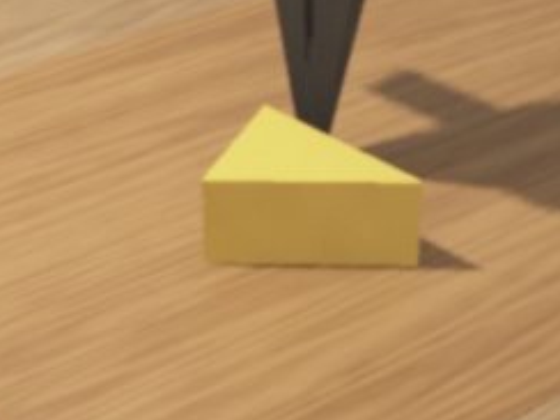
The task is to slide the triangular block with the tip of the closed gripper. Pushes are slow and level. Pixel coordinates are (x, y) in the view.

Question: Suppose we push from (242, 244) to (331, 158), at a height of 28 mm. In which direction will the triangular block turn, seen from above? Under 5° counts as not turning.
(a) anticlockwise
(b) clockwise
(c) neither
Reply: a
